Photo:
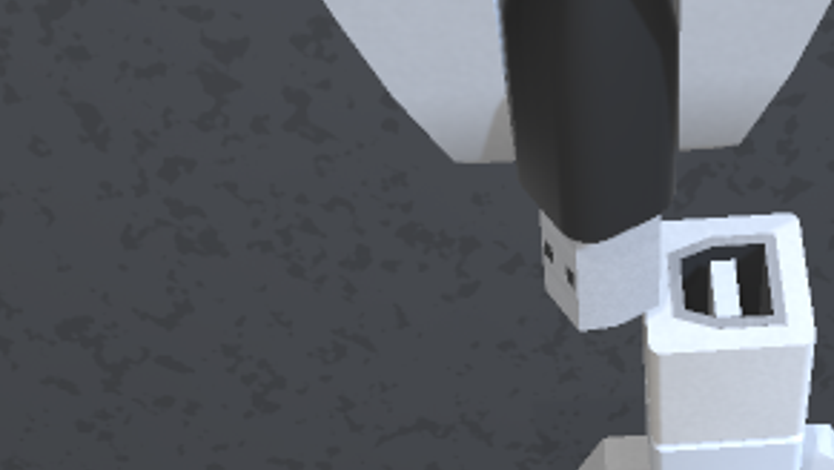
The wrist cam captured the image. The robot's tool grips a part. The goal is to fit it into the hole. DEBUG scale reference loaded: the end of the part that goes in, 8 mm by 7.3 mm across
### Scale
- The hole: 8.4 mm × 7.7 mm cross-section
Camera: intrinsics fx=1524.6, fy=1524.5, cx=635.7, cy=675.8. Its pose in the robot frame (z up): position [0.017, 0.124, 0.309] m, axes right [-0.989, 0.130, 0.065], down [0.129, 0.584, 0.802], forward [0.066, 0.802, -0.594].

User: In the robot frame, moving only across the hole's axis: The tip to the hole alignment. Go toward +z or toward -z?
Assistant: -z
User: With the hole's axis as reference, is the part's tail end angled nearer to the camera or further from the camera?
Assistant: Further
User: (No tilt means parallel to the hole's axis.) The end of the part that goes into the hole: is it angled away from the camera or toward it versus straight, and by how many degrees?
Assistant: Toward the camera, 2°
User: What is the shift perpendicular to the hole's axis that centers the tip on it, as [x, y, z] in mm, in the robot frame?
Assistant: [-11.2, 0.7, -1.9]
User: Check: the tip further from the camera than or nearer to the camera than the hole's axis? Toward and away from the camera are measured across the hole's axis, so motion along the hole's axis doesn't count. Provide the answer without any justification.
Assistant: Nearer
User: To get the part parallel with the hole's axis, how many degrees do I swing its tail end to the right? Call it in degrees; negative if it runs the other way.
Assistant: -2
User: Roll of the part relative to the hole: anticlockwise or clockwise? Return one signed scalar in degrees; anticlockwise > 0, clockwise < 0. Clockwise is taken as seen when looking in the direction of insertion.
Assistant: 29
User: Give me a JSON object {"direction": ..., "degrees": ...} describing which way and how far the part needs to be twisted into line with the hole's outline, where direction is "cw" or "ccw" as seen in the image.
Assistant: {"direction": "cw", "degrees": 29}
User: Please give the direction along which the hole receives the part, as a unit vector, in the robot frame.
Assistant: [0.09, 0.98, -0.16]
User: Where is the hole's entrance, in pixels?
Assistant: (725, 281)
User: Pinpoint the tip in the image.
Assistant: (598, 295)
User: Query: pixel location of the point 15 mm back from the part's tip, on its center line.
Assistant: (594, 159)
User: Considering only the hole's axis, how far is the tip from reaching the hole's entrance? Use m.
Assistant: 0.0017 m
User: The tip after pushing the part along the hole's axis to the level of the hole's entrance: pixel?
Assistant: (599, 308)
